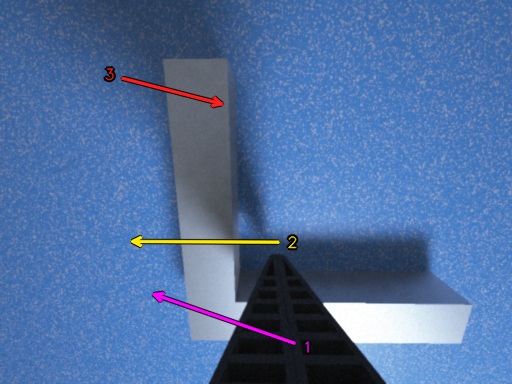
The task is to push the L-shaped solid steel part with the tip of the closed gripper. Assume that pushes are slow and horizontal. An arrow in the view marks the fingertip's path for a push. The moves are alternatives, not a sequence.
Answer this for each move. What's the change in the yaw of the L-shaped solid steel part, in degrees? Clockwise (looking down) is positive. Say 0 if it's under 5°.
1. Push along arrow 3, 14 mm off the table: 13
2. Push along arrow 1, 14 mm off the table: 10
